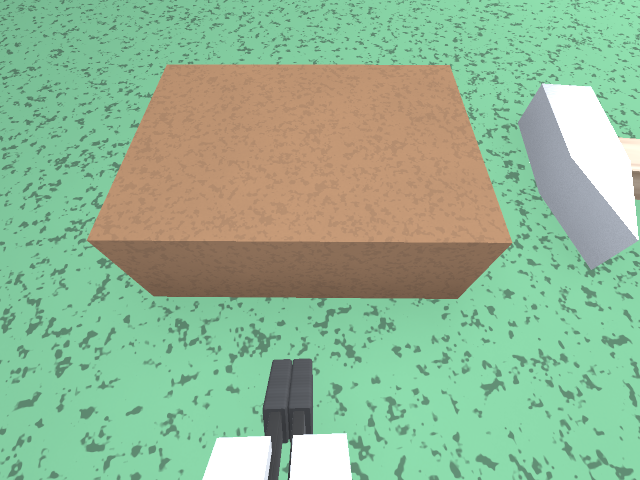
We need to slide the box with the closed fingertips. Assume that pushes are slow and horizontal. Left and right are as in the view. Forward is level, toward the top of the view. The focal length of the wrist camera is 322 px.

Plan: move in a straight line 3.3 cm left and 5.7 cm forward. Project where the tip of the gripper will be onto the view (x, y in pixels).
(227, 241)

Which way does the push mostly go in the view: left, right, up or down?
up

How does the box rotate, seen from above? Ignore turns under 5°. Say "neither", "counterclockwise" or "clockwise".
clockwise
